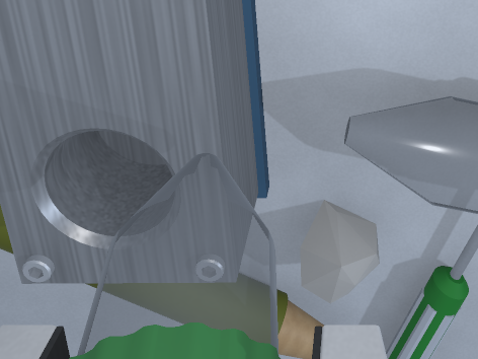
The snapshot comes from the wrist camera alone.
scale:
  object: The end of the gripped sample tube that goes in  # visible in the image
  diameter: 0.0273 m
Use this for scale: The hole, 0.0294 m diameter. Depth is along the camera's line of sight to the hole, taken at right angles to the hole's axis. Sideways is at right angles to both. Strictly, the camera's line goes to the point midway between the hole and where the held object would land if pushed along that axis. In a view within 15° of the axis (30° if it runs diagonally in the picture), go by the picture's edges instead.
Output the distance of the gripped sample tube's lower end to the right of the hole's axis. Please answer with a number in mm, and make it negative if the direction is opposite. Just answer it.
16.3
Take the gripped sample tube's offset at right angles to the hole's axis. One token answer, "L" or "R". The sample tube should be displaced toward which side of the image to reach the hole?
L
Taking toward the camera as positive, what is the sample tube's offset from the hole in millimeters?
23.5 mm
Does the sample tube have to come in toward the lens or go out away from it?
out
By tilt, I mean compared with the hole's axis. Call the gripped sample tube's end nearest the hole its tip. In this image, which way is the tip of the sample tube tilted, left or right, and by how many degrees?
Left, 9 degrees
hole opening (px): (106, 191)
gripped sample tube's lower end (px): (205, 167)
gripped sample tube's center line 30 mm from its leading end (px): (189, 289)
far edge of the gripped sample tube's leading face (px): (198, 179)
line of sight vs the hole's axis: 45 degrees
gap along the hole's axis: 8.3 mm
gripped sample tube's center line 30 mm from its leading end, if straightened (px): (157, 289)
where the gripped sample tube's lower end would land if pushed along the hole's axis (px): (214, 142)
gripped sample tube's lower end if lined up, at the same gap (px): (90, 218)
